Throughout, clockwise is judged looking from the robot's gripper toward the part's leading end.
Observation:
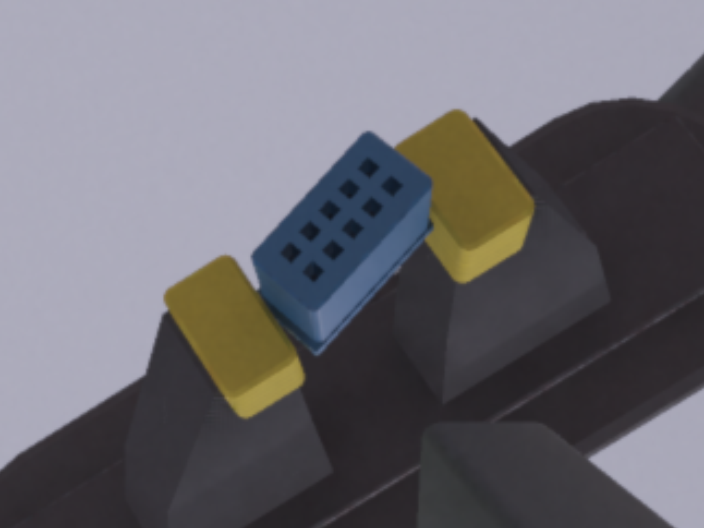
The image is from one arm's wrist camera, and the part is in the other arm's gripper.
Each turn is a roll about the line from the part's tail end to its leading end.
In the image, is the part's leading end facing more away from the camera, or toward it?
toward
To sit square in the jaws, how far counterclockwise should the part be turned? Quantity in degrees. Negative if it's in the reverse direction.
+15
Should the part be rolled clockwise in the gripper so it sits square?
no
